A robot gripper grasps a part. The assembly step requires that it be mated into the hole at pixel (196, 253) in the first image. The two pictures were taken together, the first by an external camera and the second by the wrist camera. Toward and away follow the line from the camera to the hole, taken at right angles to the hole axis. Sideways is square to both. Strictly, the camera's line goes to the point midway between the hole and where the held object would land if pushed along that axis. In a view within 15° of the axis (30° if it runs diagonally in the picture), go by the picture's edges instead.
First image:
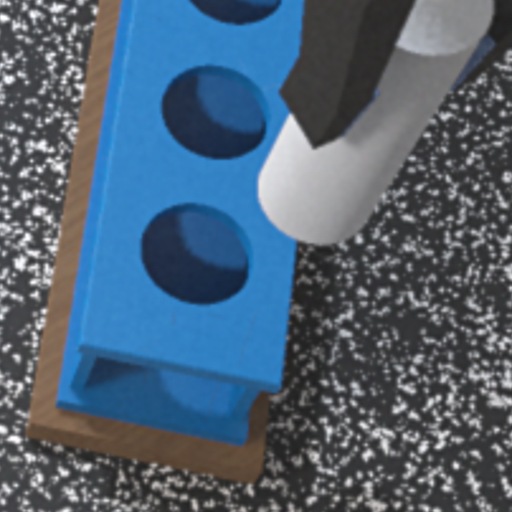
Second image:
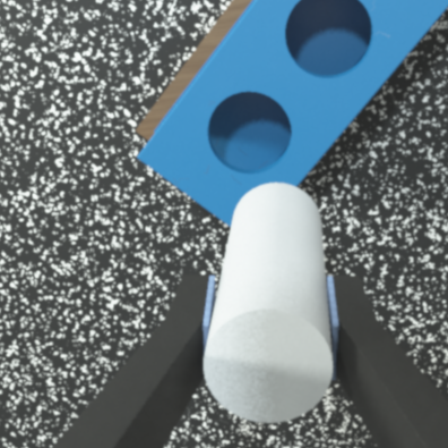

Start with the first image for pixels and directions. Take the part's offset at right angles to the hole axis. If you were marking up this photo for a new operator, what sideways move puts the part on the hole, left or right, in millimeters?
Left, 15.6 mm
